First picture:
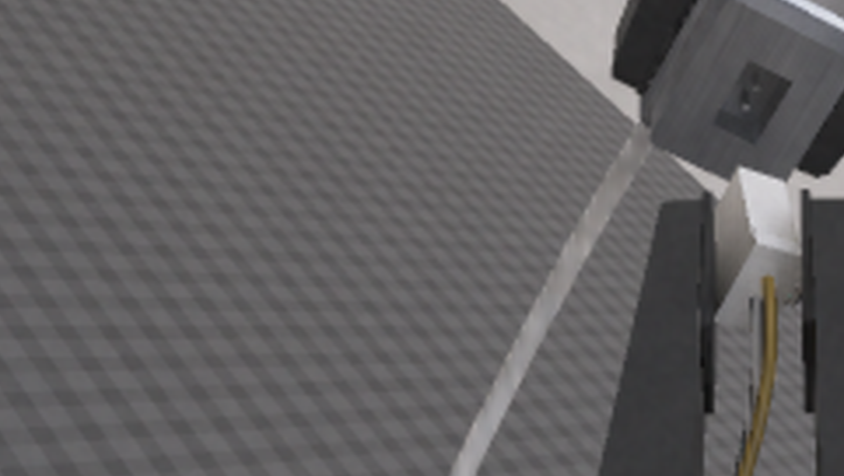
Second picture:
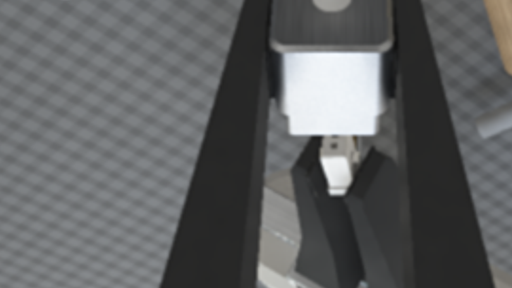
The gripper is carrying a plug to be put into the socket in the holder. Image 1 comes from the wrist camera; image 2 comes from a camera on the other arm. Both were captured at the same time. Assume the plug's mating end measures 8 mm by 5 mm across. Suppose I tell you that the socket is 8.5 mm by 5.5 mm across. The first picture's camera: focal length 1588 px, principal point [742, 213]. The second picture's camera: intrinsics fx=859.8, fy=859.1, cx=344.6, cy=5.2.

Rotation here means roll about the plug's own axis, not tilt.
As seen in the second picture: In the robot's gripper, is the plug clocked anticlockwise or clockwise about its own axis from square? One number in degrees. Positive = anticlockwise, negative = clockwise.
27

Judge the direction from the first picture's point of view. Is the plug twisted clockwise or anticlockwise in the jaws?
Clockwise
